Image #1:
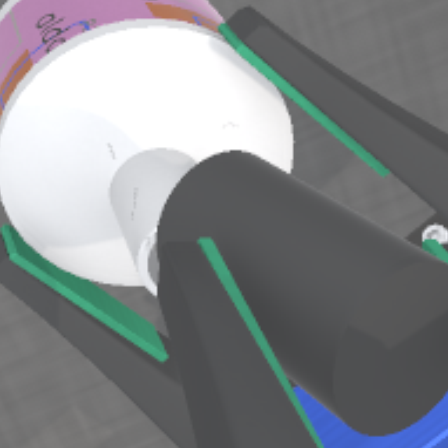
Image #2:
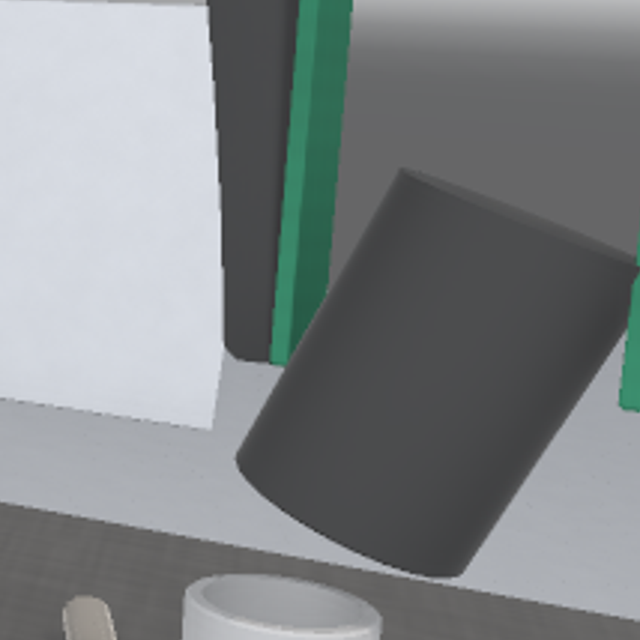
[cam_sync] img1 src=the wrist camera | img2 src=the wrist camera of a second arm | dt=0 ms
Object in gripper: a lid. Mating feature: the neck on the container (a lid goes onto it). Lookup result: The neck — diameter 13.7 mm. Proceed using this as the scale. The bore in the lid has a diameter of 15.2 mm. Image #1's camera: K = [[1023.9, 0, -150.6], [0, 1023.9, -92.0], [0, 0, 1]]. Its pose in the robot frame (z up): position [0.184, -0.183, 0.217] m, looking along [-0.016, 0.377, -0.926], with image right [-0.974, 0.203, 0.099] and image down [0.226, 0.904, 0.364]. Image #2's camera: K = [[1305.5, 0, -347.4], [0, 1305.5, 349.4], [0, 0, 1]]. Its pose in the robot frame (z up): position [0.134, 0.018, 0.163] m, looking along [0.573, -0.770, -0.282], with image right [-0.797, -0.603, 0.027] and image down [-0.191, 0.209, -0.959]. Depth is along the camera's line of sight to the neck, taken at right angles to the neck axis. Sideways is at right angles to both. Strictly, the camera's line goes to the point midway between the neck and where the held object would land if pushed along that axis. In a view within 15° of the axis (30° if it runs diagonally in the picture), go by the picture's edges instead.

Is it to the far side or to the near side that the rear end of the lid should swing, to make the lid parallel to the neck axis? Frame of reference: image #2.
Far side
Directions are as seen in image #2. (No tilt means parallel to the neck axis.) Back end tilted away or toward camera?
toward
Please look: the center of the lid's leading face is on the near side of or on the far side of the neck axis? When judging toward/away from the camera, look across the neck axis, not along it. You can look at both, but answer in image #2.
Far side
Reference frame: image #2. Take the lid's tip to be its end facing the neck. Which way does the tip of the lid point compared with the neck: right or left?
Left
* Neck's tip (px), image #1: (191,261)
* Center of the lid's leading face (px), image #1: (217,221)
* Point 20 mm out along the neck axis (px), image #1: (247,377)
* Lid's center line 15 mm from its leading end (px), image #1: (315,288)
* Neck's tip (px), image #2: (280,601)
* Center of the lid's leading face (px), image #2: (344,512)
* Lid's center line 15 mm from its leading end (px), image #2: (444,350)
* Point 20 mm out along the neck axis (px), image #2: (301,346)
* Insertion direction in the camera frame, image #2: [0.00, 0.99, 0.16]
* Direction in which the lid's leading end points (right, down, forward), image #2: [-0.32, 0.88, 0.36]
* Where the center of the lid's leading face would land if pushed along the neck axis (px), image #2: (338,576)
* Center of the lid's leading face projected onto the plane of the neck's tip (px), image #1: (203,195)
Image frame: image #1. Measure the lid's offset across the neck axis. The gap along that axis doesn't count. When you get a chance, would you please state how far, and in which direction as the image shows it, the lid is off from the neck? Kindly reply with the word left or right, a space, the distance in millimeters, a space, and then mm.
right 5.0 mm
